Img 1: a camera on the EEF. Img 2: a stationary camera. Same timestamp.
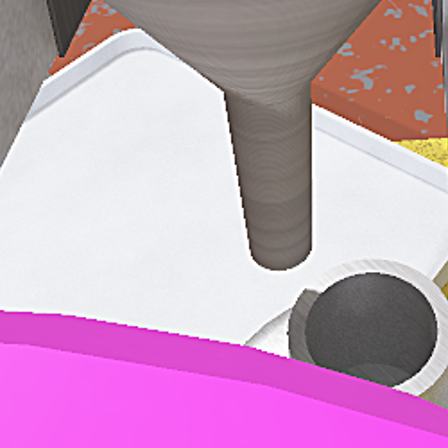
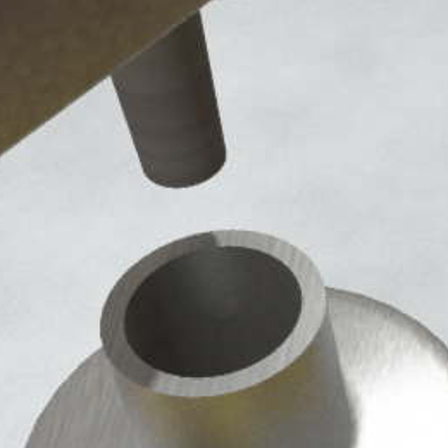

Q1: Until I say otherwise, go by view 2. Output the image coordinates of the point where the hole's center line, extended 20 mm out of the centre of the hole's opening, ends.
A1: [182, 192]
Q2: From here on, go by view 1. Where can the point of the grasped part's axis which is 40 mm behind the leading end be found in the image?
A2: [264, 52]
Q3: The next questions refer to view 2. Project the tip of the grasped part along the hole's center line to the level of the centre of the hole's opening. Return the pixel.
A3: [199, 214]
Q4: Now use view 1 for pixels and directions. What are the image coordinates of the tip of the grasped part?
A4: [281, 244]
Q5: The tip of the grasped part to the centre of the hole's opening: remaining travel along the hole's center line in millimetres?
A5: 10 mm
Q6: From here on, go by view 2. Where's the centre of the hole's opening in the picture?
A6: [213, 309]
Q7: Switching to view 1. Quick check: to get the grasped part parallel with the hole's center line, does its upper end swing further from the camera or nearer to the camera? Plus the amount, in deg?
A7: 0°
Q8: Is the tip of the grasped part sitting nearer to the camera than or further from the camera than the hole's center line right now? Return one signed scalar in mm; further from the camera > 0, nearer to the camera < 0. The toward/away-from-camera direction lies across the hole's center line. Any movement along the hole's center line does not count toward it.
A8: 10
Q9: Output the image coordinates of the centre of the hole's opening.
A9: [371, 327]
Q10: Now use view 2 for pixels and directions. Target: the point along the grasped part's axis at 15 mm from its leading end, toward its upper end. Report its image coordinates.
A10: [160, 67]
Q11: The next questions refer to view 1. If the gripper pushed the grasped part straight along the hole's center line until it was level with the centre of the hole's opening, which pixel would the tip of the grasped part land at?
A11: [284, 284]
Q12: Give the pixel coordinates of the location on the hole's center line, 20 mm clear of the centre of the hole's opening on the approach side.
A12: [369, 242]
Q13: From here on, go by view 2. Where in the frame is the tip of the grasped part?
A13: [184, 159]
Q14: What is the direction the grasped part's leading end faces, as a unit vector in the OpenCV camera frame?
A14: [0.01, 0.70, 0.71]
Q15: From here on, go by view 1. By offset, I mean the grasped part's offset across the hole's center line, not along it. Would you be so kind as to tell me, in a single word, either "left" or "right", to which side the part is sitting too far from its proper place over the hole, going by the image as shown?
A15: left
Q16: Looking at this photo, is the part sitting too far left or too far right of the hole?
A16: It's sitting too far left.
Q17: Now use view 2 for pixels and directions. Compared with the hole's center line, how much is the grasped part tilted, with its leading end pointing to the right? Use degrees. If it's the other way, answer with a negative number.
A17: 0
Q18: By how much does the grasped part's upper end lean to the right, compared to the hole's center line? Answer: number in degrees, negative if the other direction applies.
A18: 0
